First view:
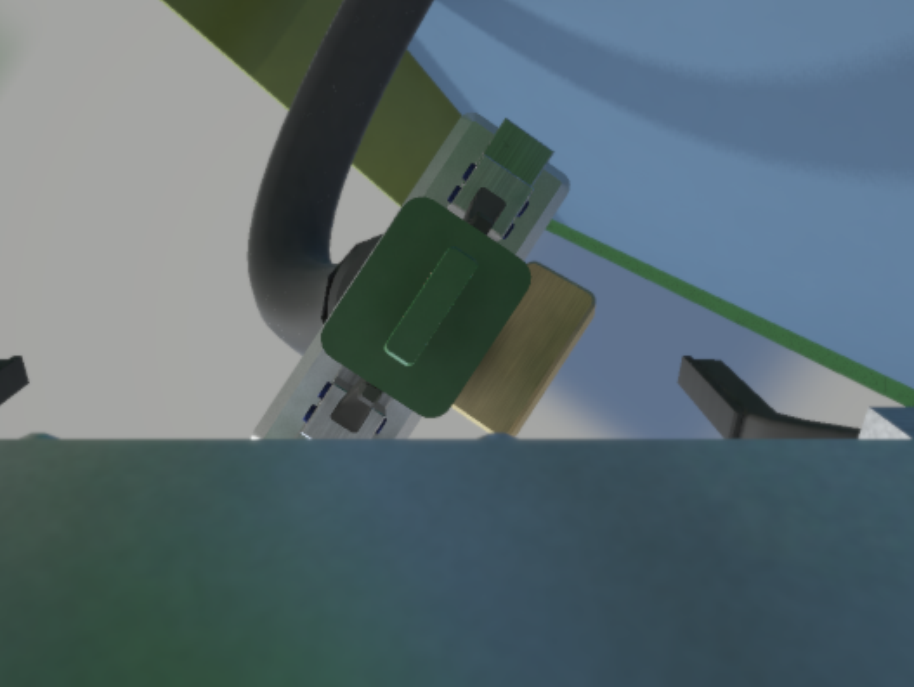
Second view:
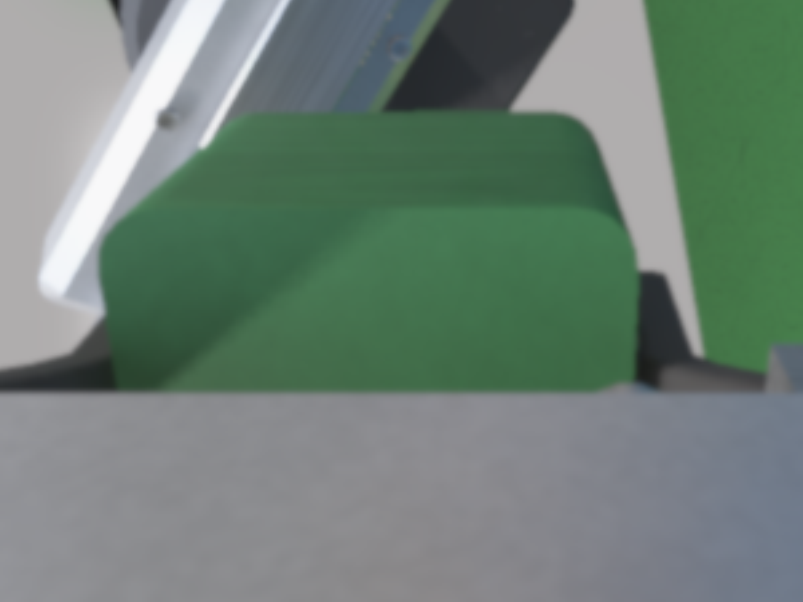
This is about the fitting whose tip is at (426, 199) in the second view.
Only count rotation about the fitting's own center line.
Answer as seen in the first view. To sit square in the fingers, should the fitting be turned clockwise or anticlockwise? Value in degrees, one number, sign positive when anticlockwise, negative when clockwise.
0
